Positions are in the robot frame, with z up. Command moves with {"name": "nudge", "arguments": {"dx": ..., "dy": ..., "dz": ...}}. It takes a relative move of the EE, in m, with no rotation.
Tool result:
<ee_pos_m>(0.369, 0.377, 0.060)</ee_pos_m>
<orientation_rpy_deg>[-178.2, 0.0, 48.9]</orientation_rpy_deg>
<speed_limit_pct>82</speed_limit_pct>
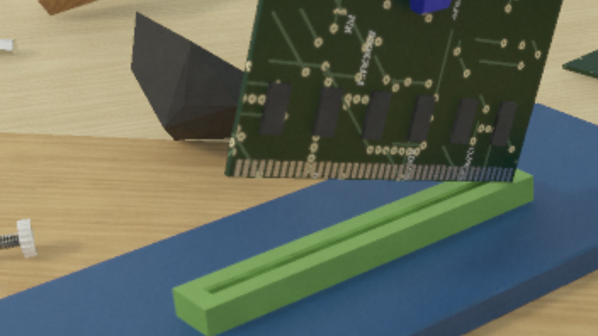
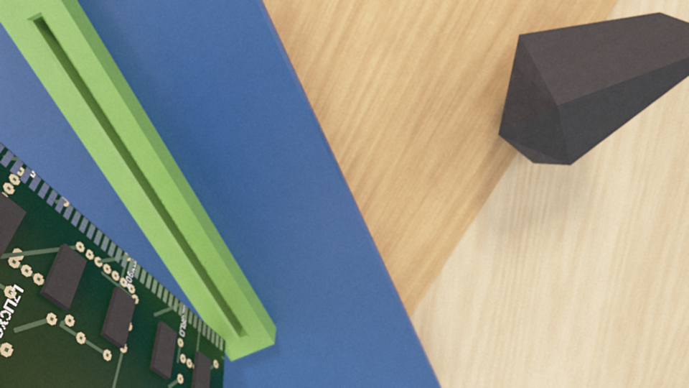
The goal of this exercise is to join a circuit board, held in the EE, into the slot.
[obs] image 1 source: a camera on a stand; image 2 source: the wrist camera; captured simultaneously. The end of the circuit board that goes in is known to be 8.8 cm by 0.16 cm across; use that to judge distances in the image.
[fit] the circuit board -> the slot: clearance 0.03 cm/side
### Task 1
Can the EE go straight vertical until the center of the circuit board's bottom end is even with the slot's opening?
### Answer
{"name": "nudge", "arguments": {"dx": 0.000, "dy": 0.000, "dz": -0.014}}
